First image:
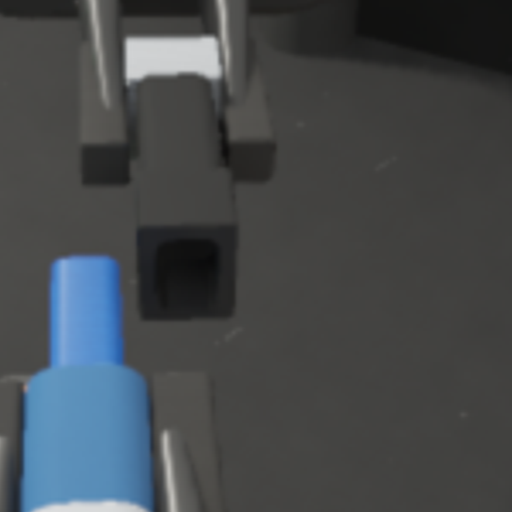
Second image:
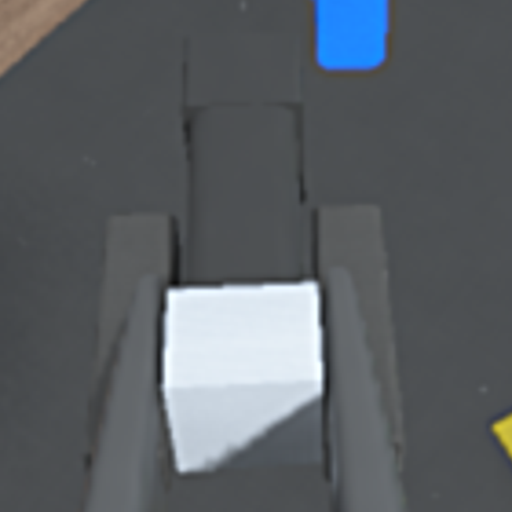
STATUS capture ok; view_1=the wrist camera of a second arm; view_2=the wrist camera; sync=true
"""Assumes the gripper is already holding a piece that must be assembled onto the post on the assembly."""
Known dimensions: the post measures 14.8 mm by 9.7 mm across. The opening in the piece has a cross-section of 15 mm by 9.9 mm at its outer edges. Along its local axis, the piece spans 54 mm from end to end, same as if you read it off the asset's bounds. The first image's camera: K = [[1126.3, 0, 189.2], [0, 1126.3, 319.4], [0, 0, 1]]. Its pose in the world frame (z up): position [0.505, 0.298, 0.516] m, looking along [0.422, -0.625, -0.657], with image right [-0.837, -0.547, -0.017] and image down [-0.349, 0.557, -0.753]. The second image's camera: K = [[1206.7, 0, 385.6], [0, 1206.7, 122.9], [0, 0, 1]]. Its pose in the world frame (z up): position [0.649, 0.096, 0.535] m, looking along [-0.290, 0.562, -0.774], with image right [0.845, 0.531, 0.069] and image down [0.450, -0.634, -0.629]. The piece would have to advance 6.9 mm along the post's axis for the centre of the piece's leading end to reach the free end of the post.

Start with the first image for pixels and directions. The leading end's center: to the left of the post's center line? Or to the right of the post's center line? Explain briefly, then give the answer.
Leading end at [187, 275], post at [87, 293]
Gap along the axis ≈ 6.9 mm
Pushed straight on, it lands at [190, 307]
Its miss has a component of 102.3 px right
Scale that way ≈ 6.68 px/mm
Offset = 102.3 / 6.68 = 15.3 mm
Final answer: Right
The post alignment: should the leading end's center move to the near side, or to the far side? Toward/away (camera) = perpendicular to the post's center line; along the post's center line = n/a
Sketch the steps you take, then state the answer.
The first image: leading end at [187, 275], post at [87, 293]
The second image: leading end at [245, 86], post at [351, 29]
Let g be the gap along the axis, d the offset away from the first image's camera, and s the offset to the right in the first image
s ≈ 15.3 mm
In the first image it looks 2.7 mm out along the axis: 0.72 g - 0.69 d + 0.04 s = 2.7
In the second image it looks 6.3 mm out along the axis: 0.64 g + 0.76 d - 0.09 s = 6.3
Solving: g = 7.0 mm, d = 4.2 mm
Final answer: Near side
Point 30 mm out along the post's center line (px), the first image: [86, 162]
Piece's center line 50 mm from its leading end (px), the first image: [171, 91]
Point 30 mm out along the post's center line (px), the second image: [368, 182]
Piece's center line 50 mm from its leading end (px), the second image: [247, 399]
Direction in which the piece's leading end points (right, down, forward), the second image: [-0.08, -0.72, 0.68]
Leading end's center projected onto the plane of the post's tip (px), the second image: [245, 54]
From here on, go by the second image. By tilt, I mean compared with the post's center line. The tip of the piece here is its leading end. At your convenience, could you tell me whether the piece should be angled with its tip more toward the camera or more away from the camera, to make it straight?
Away
